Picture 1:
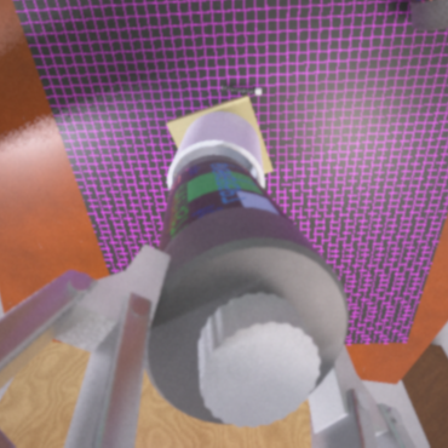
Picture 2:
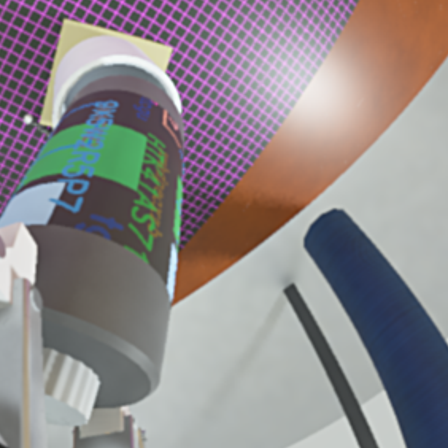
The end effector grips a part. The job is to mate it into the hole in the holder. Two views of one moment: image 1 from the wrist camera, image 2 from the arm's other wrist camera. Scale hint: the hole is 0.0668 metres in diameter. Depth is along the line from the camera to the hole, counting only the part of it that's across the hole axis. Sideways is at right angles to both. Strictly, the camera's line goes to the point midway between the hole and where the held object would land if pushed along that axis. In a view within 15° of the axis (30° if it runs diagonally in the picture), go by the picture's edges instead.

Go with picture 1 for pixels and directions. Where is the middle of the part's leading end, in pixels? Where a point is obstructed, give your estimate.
[213, 197]
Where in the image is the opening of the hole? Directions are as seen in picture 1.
[216, 184]
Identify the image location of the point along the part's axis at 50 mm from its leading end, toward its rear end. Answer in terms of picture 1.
[221, 224]
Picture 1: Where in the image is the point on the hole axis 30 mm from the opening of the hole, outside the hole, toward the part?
[213, 207]
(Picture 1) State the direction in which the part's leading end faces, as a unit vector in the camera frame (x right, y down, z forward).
[-0.18, -0.19, 0.96]
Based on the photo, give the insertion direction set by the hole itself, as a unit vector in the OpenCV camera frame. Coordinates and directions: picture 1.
[0.00, -0.45, 0.89]
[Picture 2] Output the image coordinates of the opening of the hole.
[118, 120]
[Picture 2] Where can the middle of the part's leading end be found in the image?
[124, 129]
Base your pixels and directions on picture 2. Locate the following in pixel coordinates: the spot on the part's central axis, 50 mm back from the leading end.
[106, 186]
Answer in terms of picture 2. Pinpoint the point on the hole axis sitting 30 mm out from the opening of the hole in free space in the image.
[126, 142]
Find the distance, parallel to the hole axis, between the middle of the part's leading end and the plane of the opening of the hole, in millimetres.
16 mm
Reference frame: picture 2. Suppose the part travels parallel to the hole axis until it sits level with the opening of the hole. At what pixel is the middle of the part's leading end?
[120, 119]
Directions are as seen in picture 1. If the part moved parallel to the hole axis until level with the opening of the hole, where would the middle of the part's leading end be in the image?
[215, 186]
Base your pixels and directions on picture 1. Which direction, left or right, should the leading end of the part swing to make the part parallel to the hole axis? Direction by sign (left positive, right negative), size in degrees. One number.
-7.7
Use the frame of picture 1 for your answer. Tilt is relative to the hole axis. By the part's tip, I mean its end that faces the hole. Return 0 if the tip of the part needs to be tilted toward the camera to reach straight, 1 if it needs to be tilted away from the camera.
0
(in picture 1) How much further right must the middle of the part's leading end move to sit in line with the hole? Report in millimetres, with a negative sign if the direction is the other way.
1
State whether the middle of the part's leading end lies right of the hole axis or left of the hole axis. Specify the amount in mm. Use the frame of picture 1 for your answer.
Left, 1 mm
